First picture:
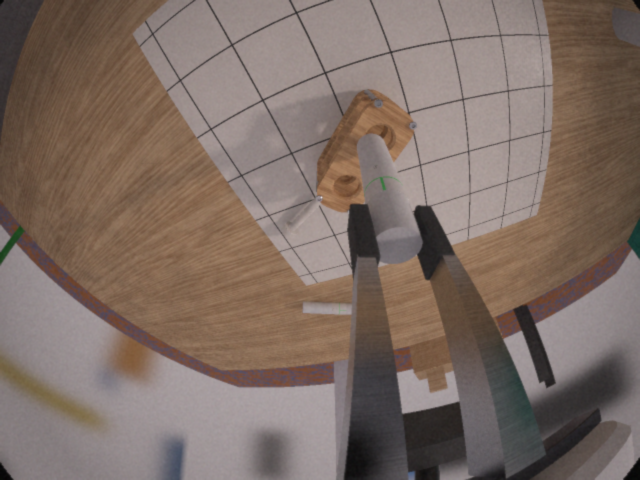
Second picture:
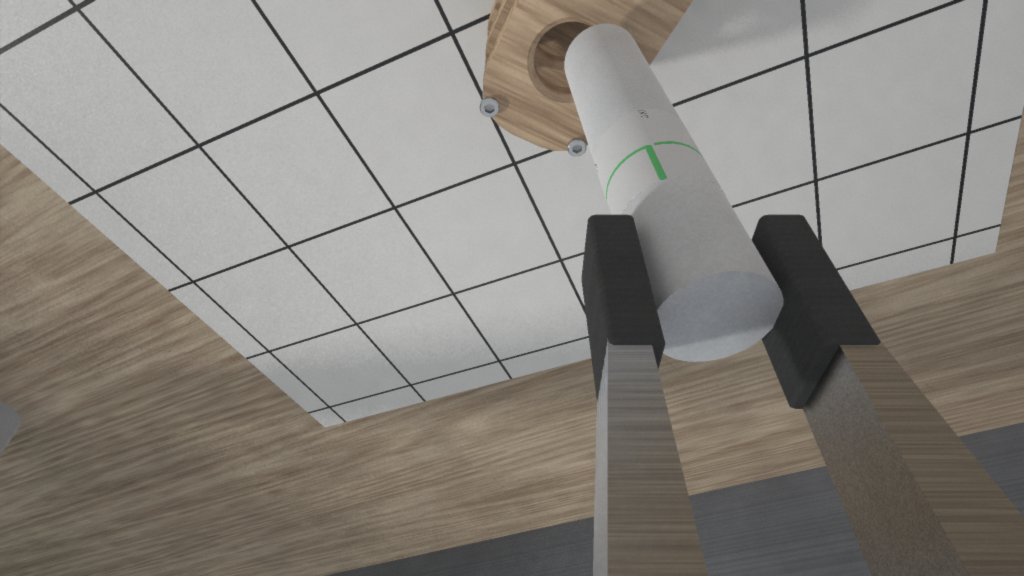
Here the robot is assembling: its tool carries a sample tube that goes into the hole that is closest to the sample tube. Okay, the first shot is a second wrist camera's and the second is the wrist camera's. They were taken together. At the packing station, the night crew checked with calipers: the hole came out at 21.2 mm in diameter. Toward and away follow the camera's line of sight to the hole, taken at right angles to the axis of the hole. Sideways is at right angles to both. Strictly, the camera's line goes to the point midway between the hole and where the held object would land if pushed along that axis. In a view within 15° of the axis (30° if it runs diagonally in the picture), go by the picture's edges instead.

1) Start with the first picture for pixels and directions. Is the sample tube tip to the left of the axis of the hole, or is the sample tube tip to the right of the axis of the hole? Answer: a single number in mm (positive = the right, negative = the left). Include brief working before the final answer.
Tip at (371, 146), hole at (379, 139)
Gap along the axis ≈ 7.0 mm
Pushed straight in, it lands at (369, 142)
Its miss has a component of 10.9 px to the left
Scale that way ≈ 1.35 px/mm
Offset = 10.9 / 1.35 = 8.1 mm
So: -8.1
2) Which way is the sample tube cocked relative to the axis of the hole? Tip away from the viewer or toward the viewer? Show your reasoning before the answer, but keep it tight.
Tip at (371, 146)
50 mm back along its center line: (381, 182)
If it were straight, that would be at (387, 183)
The difference has a component of 3.4 px toward the viewer
At about 1.56 px/mm, that's 3.4 / 1.56 = 2.2 mm
Its tail end leans asin(2.2 / 50) = 3° that way, so its tip points away from the viewer
So: away
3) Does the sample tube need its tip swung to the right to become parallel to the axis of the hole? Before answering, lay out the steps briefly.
Tip at (371, 146)
50 mm back along its center line: (381, 182)
If it were straight, that would be at (387, 183)
The difference has a component of 5.4 px to the left
At about 1.85 px/mm, that's 5.4 / 1.85 = 2.9 mm
Its tail end leans asin(2.9 / 50) = 3° that way, so its tip points to the right
So: no
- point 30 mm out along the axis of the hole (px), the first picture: (389, 156)
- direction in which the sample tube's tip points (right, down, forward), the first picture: [0.07, -0.68, 0.73]
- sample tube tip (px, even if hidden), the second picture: (600, 60)
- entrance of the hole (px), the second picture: (570, 62)
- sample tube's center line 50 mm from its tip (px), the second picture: (643, 156)
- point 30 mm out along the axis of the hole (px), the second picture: (579, 111)
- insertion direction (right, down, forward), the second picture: [0.00, -0.69, 0.73]
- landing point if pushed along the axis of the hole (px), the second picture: (597, 50)
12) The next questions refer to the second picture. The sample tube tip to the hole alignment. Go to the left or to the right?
left
